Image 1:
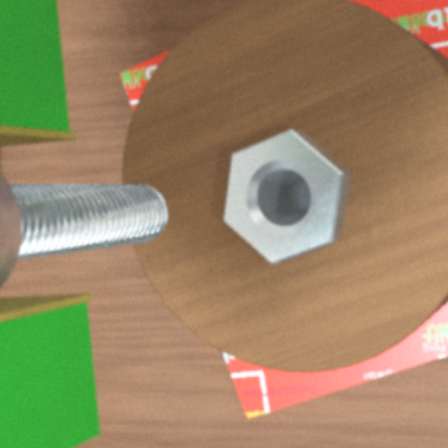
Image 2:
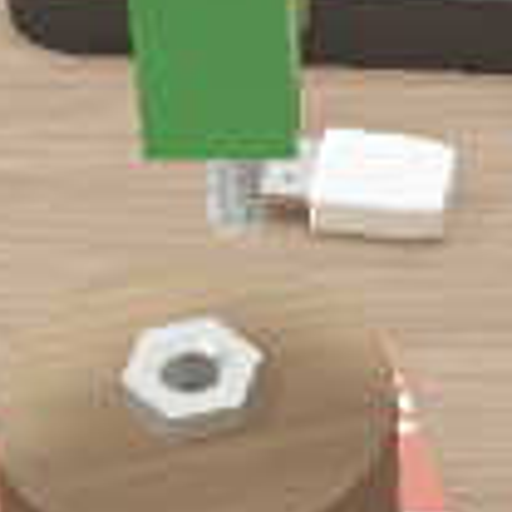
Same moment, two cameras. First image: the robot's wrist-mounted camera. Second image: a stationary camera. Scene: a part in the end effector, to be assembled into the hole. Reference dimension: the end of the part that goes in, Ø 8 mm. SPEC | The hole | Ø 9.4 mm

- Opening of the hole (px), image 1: [281, 198]
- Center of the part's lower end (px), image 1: [142, 213]
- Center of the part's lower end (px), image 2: [236, 217]
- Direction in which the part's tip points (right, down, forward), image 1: [0.27, -0.12, 0.96]
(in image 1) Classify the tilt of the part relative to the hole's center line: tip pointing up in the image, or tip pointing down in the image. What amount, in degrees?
Down, 1°
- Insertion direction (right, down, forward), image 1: [0.26, -0.14, 0.95]
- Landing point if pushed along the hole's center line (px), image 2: [247, 364]
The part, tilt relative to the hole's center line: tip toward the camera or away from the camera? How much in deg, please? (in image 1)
0°
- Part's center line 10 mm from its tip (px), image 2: [233, 168]
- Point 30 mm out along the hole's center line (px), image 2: [179, 220]
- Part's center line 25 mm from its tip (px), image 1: [28, 221]
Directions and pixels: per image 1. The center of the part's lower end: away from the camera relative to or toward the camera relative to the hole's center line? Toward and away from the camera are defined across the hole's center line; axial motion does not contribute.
Away
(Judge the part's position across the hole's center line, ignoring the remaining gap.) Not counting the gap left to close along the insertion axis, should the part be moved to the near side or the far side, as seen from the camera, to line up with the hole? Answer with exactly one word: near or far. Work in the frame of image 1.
near
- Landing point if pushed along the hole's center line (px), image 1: [231, 203]
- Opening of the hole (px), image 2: [190, 365]
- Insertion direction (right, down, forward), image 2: [0.04, 0.81, 0.59]
